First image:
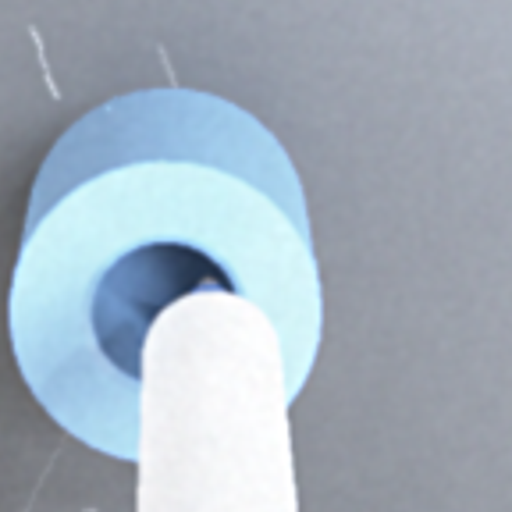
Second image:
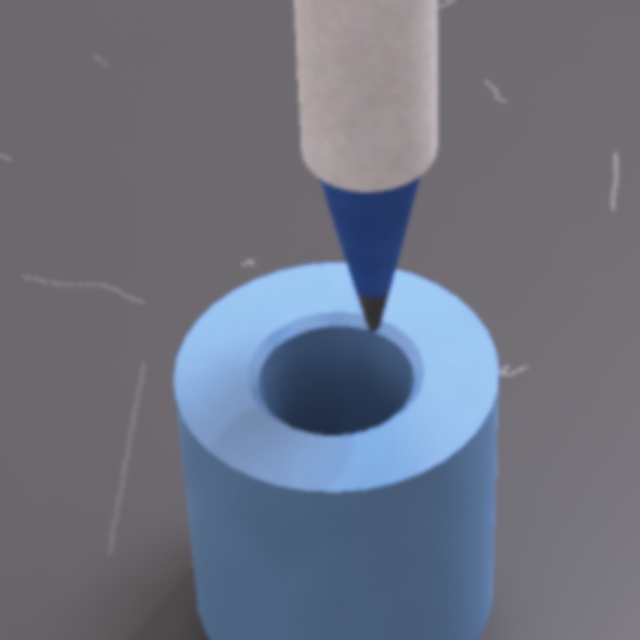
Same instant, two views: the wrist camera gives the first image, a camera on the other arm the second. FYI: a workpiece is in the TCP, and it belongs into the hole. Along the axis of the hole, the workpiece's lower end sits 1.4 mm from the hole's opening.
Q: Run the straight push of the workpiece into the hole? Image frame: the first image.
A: No. Shift the workpiece 3.6 mm to the left and 3.1 mm away from the viewer. Then push it straight in.
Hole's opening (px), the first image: [164, 317]
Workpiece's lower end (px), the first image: [208, 284]
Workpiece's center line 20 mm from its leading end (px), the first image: [211, 365]
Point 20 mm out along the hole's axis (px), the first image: [163, 399]
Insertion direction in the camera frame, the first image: [0.04, -0.49, 0.87]
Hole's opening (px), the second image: [335, 372]
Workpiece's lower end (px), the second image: [373, 327]
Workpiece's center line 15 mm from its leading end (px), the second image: [370, 181]
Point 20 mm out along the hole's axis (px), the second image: [327, 177]
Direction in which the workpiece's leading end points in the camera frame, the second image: [0.04, 0.63, 0.78]
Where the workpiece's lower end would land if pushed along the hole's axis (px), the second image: [374, 339]
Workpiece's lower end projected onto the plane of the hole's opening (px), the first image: [208, 279]

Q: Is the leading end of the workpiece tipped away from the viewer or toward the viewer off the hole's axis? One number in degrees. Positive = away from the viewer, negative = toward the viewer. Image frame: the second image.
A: 0

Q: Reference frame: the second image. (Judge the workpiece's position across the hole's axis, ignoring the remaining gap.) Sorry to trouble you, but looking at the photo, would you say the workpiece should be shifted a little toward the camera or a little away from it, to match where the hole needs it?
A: toward
